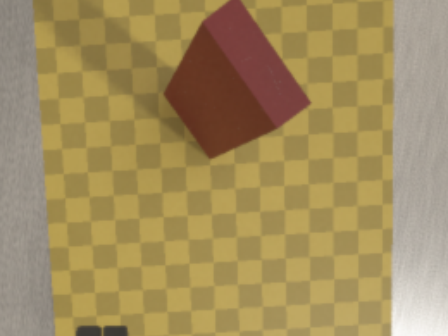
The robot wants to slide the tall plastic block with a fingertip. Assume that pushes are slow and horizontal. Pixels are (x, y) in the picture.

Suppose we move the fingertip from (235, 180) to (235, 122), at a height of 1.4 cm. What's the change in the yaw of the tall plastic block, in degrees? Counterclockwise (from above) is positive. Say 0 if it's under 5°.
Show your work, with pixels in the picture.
In the picture, it goes mostly up.
The center of mass is at (220, 97). Projected to the push's height, it's at (202, 114).
The push's line passes right of the center of mass.
Pushing up, right of the center of mass, turns it counterclockwise.
Answer: 28
